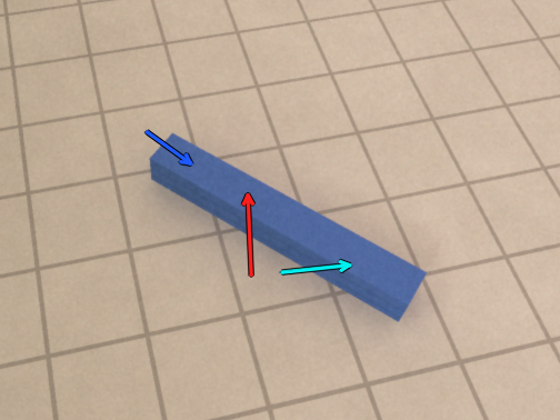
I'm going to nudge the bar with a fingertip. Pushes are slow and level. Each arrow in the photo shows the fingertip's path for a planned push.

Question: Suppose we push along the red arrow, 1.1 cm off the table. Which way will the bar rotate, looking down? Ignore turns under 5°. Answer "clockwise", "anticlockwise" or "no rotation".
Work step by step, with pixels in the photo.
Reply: The push goes from [251, 275] to [247, 195].
In the photo, it goes mostly up.
The center of mass is at [279, 222].
The push's line passes left of the center of mass.
Pushing up, left of the center of mass, turns it clockwise.
Answer: clockwise
